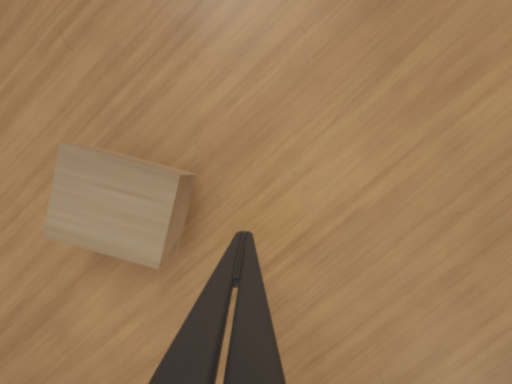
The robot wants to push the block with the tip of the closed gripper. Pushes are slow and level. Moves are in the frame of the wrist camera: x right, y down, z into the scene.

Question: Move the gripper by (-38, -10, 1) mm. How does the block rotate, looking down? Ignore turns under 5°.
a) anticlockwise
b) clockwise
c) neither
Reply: c

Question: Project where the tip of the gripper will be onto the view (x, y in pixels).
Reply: (166, 213)
